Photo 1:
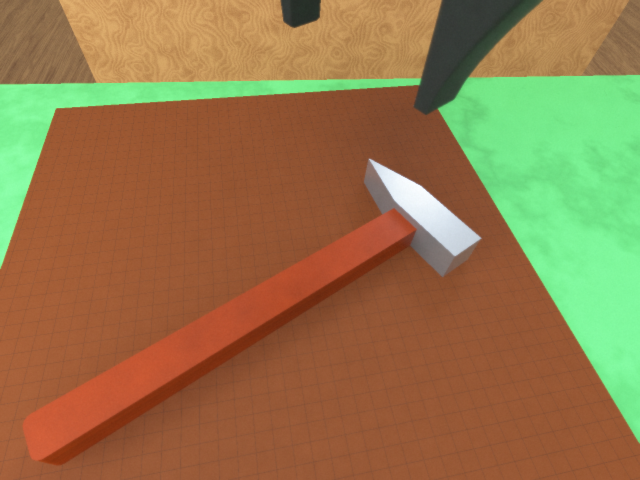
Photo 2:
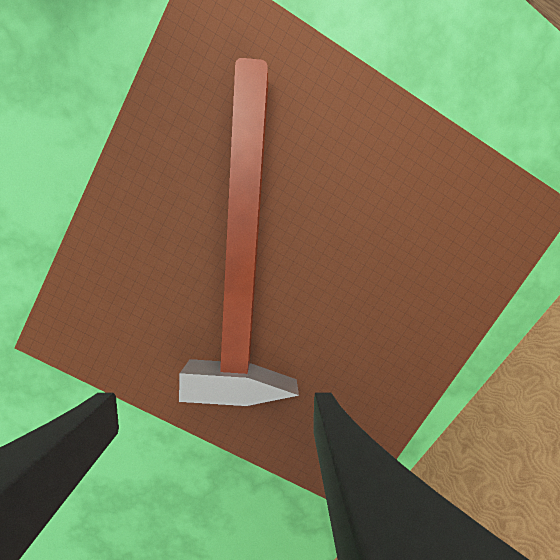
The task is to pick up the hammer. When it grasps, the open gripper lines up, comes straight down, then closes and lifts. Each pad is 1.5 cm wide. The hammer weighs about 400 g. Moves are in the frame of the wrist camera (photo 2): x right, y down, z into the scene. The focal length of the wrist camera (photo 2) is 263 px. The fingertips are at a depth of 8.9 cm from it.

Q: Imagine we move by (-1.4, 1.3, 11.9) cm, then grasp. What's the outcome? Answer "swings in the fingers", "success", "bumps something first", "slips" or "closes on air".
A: closes on air

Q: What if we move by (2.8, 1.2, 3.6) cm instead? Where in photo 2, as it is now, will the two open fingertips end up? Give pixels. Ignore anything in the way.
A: (223, 399) and (361, 399)

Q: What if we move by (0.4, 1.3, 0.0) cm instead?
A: (128, 451) and (324, 450)

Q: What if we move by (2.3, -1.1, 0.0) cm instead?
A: (185, 379) and (380, 379)

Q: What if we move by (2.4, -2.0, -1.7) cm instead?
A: (167, 369) and (407, 369)

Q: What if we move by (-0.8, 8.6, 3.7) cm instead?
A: (149, 553) and (287, 552)

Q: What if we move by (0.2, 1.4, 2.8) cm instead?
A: (161, 411) and (310, 411)

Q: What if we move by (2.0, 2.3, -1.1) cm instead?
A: (162, 509) and (386, 508)

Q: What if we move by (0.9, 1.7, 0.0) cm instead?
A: (145, 462) and (341, 461)
